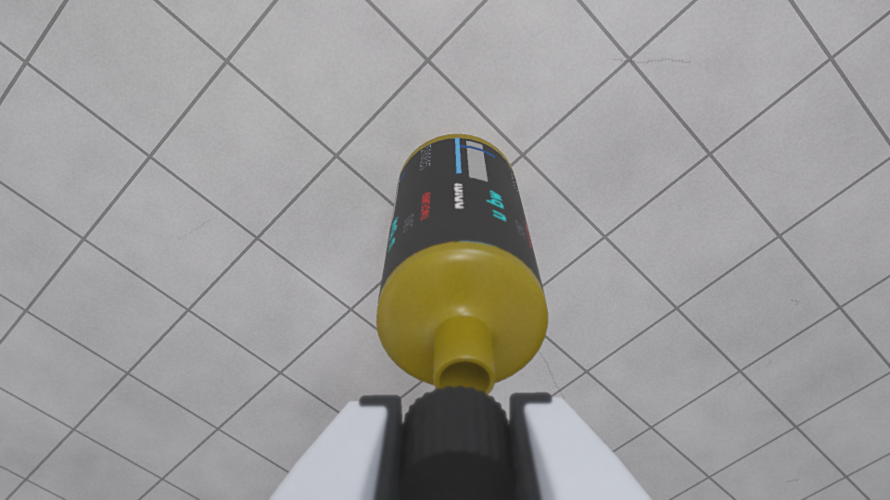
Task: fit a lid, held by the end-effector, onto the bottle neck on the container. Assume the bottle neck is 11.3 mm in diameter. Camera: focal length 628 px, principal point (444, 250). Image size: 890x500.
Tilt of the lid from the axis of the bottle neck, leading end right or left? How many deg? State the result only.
0°
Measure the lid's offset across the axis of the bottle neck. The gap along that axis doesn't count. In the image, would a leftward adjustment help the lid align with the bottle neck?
No
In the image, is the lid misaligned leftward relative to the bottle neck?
Yes
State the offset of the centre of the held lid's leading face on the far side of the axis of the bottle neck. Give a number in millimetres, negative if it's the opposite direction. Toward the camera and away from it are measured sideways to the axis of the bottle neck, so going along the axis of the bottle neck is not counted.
2.0
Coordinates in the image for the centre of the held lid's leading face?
(455, 426)
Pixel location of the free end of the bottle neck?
(464, 381)
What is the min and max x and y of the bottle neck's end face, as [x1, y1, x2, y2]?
[433, 356, 495, 404]
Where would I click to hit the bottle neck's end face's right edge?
(495, 380)
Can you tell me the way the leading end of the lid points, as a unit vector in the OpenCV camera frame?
[0.00, -0.49, 0.87]
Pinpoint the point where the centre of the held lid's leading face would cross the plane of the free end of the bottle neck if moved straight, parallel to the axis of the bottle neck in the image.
(455, 389)
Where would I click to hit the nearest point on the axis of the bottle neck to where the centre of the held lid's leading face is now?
(465, 417)
